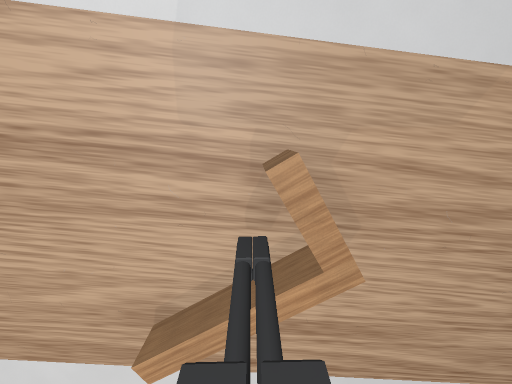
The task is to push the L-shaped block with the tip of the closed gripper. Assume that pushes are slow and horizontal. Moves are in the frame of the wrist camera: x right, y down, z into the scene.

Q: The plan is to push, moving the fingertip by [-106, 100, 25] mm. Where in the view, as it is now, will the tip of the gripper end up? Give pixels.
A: [101, 379]

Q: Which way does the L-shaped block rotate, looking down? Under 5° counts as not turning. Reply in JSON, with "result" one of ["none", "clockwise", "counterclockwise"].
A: {"result": "none"}

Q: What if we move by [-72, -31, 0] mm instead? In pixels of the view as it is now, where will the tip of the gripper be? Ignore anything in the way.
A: [127, 193]

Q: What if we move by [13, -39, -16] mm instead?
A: [278, 176]

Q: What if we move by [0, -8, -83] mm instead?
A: [244, 341]

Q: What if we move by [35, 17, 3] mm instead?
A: [312, 273]
